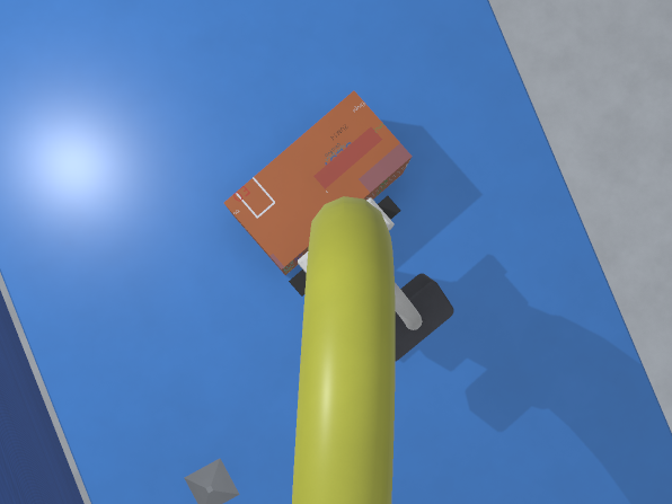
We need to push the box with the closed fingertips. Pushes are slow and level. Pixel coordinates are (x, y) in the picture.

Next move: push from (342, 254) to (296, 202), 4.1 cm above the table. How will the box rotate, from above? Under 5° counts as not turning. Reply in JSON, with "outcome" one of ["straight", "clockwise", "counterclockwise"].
{"outcome": "clockwise"}
